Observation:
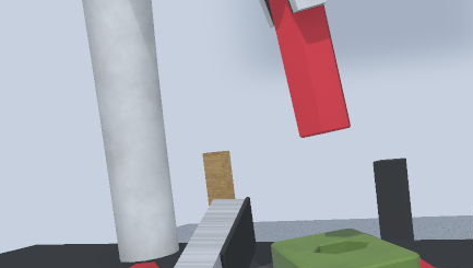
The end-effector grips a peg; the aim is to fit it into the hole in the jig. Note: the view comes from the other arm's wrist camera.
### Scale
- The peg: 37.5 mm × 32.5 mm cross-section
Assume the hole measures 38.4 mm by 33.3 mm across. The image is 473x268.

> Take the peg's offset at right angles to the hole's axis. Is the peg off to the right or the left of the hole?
It's off to the left.
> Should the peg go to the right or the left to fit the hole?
It should go to the right.
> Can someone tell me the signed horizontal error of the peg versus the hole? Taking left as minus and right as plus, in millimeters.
-2 mm
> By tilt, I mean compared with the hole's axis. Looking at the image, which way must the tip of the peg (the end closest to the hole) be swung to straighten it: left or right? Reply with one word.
left
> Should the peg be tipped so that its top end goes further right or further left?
right
